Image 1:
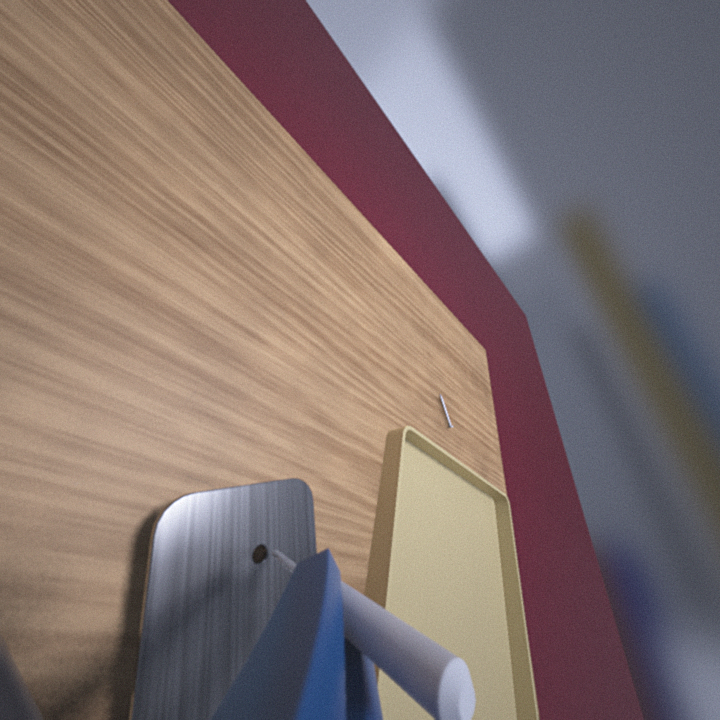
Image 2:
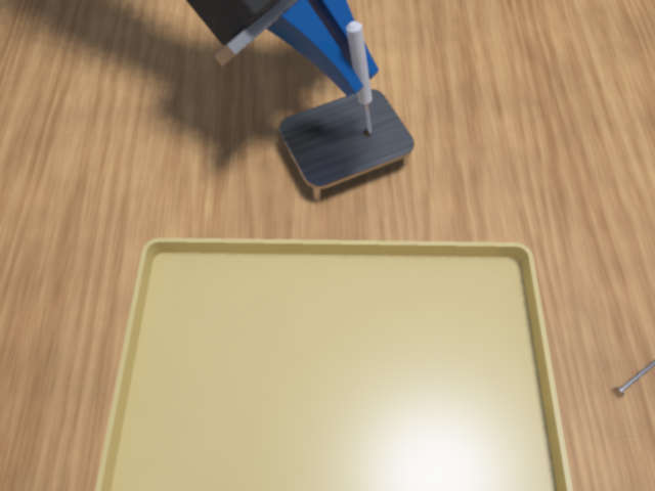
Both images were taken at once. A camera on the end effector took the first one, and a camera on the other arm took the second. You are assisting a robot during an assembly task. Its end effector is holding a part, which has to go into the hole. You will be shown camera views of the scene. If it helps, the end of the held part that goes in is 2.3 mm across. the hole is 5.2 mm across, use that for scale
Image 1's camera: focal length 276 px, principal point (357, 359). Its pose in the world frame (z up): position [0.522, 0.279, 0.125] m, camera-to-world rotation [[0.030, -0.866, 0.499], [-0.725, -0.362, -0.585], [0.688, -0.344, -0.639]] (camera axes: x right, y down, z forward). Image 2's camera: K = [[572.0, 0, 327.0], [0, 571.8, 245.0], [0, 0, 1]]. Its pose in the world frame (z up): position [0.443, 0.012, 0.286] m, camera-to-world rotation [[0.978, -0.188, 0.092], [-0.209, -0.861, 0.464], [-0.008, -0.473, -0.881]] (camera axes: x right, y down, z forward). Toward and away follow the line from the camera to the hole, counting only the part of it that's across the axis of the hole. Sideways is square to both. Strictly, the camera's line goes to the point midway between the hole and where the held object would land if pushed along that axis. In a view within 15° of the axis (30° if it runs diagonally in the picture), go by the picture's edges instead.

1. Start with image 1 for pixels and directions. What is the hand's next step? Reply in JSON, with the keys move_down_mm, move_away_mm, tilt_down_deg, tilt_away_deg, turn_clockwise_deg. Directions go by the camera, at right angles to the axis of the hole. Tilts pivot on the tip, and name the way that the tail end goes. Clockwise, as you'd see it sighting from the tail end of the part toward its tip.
{"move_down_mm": 1.5, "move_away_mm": -3.0, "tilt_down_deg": -9, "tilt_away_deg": 5, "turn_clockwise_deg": 0}
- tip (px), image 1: (272, 551)
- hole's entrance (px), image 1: (260, 554)
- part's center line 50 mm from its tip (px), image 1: (356, 616)
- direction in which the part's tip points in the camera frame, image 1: [-0.59, 0.26, 0.76]
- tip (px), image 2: (370, 134)
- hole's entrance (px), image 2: (367, 132)
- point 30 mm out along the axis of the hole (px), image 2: (370, 97)
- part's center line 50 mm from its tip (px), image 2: (360, 67)
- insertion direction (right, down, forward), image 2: [0.01, 0.47, 0.88]
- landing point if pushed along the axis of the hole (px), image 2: (370, 136)
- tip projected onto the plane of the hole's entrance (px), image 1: (269, 550)
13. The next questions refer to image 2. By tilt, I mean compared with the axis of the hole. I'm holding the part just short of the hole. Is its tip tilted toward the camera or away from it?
Toward the camera.
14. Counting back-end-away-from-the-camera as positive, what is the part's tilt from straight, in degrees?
3.7 degrees
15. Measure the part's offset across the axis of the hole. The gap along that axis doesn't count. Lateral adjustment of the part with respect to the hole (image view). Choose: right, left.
Left
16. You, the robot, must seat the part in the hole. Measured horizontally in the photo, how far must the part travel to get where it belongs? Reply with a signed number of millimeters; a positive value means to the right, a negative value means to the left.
-2 mm
